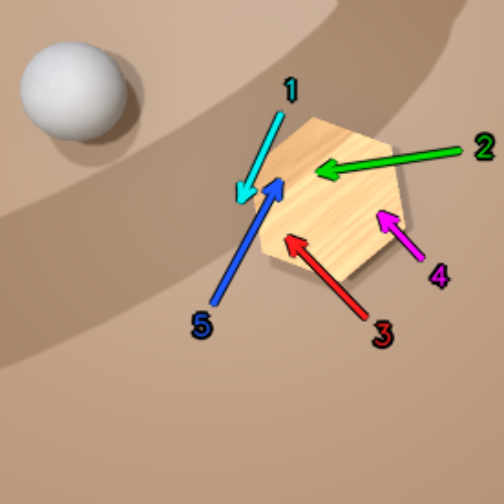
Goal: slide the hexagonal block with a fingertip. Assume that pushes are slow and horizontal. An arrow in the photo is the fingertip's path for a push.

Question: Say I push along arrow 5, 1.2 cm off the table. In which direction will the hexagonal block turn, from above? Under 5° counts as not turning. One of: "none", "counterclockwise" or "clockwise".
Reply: clockwise
